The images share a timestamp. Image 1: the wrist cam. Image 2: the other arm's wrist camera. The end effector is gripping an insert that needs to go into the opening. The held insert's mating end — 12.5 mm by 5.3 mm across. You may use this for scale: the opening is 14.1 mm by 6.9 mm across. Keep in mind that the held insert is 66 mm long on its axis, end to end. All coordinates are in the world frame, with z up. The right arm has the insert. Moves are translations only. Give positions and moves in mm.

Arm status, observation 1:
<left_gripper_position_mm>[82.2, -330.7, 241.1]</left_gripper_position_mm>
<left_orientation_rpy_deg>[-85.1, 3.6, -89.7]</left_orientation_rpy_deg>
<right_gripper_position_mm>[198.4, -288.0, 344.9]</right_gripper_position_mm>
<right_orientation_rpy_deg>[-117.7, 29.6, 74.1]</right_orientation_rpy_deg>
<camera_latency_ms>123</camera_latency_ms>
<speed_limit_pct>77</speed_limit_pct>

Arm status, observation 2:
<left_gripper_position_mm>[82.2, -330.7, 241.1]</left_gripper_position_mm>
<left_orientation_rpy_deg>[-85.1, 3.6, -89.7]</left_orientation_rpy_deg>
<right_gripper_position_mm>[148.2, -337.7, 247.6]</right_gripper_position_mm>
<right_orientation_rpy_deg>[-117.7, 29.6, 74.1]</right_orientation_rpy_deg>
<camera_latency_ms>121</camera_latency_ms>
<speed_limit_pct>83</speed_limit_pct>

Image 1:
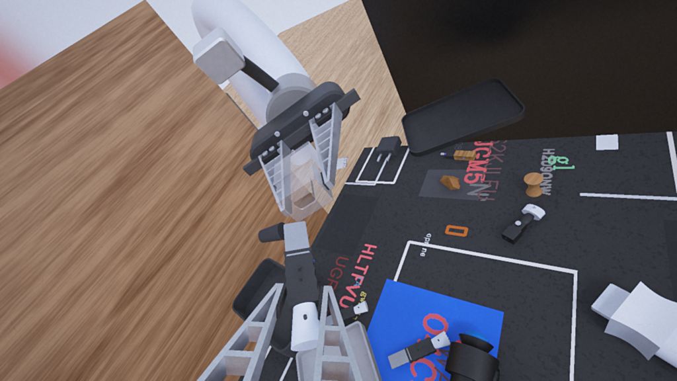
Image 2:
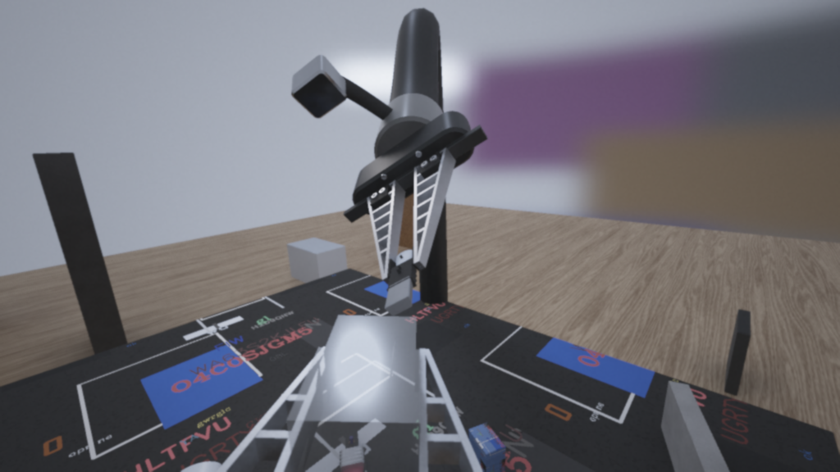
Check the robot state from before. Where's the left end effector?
[82.2, -330.7, 241.1]
